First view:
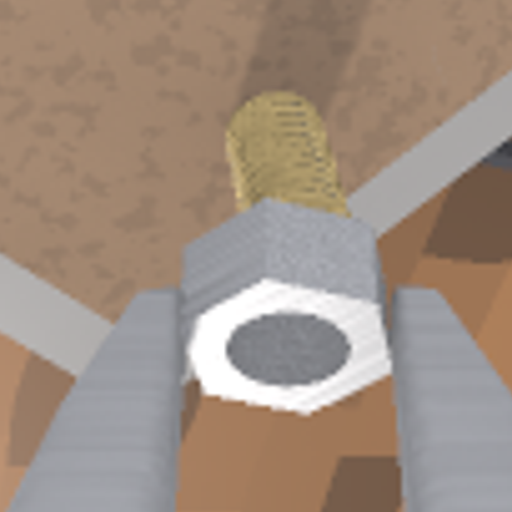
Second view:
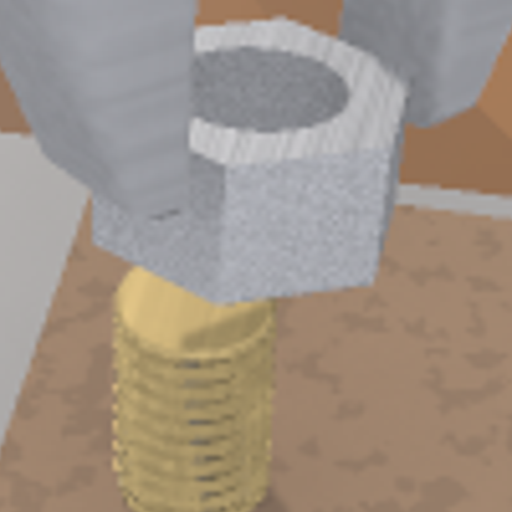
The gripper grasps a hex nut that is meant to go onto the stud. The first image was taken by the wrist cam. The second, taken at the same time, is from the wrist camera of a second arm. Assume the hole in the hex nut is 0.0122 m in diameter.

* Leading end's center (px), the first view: [287, 267]
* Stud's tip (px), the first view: [299, 235]
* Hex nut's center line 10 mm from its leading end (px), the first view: [287, 348]
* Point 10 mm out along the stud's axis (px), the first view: [316, 302]
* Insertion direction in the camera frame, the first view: [-0.15, -0.56, 0.81]
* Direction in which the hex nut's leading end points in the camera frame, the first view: [0.00, -0.66, 0.75]
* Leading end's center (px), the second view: [245, 226]
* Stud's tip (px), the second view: [195, 299]
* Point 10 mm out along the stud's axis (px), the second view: [197, 187]
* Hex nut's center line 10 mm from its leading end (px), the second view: [257, 91]
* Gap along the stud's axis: 6.8 mm
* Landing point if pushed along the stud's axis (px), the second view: [242, 301]
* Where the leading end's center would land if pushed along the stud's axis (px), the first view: [276, 222]
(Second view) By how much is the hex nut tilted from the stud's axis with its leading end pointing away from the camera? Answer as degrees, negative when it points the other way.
-11
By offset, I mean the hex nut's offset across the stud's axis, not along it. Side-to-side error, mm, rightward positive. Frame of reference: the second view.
3.3 mm
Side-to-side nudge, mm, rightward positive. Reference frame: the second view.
-3.3 mm
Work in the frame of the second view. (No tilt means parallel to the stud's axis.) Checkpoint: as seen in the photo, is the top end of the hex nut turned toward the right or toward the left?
right
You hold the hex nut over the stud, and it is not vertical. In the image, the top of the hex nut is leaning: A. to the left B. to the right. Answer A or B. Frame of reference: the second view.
B
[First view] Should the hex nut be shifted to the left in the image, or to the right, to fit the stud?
It should be shifted to the right.
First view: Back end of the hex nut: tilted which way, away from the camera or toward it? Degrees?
Away from the camera, 5°
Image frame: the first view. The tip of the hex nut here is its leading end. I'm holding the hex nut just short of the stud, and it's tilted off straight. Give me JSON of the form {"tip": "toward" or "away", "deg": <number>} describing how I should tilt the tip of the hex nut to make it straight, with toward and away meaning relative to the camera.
{"tip": "away", "deg": 5}
